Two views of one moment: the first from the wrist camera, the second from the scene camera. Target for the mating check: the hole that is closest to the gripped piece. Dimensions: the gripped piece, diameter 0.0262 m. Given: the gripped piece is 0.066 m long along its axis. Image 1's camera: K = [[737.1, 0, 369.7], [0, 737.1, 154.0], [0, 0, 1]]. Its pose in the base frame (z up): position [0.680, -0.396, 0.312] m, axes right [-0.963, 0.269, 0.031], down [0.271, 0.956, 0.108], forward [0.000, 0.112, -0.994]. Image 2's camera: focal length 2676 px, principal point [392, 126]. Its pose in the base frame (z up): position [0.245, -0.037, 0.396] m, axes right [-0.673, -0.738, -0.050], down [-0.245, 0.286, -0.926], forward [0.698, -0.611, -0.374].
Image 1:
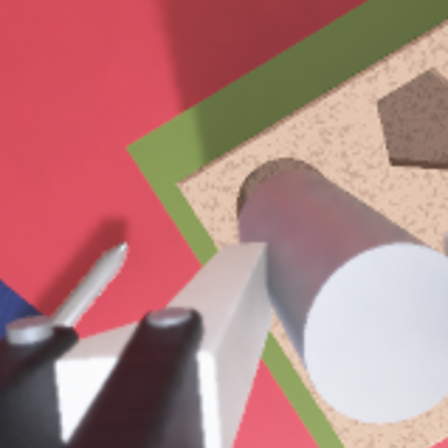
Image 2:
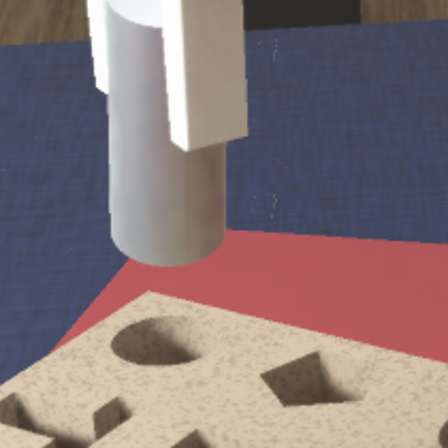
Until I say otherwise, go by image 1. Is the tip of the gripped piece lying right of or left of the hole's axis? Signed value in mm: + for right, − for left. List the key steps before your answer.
Tip at [296, 227], hole at [286, 207]
Gap along the axis ≈ 29.9 mm
Pushed straight in, it lands at [304, 204]
Its miss has a component of 17.7 px right
Scale that way ≈ 3.79 px/mm
Offset = 17.7 / 3.79 = 4.7 mm
Answer: 4.7

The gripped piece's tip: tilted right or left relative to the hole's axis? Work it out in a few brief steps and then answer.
Tip at [296, 227]
50 mm back along its center line: [362, 299]
If it were straight, that would be at [274, 293]
The difference has a component of 87.2 px right
At about 6.33 px/mm, that's 87.2 / 6.33 = 13.8 mm
Its tail end leans asin(13.8 / 50) = 16° that way, so its tip points left
Answer: Left

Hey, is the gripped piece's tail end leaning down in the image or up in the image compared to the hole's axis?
Down

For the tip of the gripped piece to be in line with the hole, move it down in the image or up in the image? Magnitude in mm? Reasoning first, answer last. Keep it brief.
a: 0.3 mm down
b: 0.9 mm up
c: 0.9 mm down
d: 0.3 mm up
Tip at [296, 227], hole at [286, 207]
Gap along the axis ≈ 29.9 mm
Pushed straight in, it lands at [304, 204]
Its miss has a component of 3.4 px up in the image
Scale that way ≈ 3.73 px/mm
Offset = 3.4 / 3.73 = 0.9 mm
Answer: c
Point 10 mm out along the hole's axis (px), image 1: [283, 214]
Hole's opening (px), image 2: [167, 340]
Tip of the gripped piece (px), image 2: [168, 229]
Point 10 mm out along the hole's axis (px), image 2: [164, 301]
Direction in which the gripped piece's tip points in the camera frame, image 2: [-0.05, 0.80, 0.60]
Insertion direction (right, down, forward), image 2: [0.05, 0.93, 0.37]
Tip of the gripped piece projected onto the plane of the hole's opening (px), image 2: [178, 347]

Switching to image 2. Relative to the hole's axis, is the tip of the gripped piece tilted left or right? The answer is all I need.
Left

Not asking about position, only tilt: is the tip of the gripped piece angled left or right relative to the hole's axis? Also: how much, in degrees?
Left, 4 deg
